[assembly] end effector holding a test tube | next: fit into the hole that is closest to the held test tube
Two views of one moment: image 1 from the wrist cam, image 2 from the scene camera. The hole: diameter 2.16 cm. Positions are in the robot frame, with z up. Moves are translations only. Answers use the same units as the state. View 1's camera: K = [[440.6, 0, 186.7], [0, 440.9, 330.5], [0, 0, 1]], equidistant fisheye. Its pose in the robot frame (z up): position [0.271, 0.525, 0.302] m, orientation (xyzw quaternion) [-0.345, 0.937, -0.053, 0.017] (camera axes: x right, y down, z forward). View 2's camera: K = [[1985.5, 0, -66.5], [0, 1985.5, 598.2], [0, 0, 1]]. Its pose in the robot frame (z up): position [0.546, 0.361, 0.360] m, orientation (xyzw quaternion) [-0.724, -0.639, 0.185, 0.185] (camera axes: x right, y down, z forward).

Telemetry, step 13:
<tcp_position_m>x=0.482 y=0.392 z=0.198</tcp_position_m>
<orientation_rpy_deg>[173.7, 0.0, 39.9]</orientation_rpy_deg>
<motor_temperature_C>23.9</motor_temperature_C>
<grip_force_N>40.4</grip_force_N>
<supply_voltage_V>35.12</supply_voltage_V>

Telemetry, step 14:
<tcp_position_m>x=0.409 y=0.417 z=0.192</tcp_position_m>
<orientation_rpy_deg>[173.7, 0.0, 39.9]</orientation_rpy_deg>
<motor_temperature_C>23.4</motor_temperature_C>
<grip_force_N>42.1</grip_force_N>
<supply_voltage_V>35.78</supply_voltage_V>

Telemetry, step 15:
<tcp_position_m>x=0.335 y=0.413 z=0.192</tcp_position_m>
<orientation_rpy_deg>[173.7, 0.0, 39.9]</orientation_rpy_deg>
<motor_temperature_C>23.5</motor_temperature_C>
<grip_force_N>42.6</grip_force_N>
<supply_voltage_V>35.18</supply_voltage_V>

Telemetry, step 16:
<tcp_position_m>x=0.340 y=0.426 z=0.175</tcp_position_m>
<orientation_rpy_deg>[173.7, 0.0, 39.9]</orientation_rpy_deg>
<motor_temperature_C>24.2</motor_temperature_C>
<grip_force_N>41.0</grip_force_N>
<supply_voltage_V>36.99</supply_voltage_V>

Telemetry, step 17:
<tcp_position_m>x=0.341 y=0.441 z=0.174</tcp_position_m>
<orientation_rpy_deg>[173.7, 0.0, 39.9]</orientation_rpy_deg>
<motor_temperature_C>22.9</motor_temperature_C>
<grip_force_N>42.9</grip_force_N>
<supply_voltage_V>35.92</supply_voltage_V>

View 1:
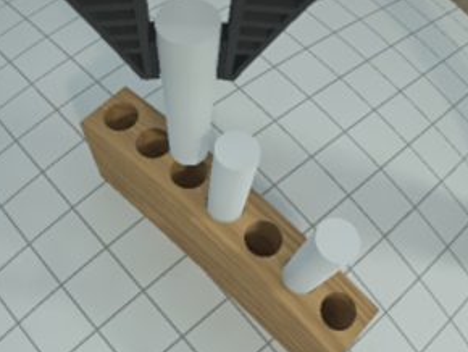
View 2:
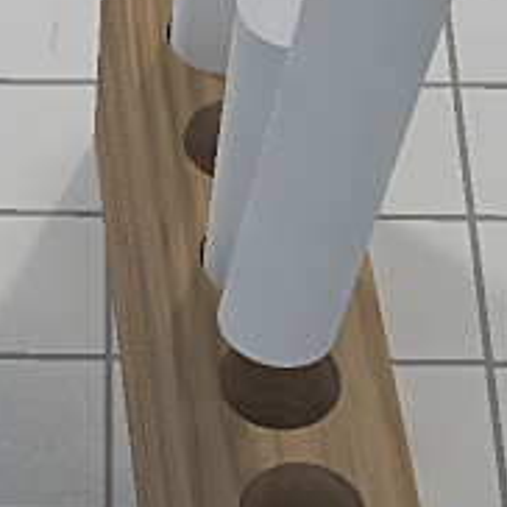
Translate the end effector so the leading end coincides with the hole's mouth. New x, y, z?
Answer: x=0.338 y=0.445 z=0.155
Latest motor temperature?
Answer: 22.9 C
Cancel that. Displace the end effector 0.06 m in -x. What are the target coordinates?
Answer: x=0.281 y=0.441 z=0.174
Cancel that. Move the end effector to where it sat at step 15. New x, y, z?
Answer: x=0.335 y=0.413 z=0.192
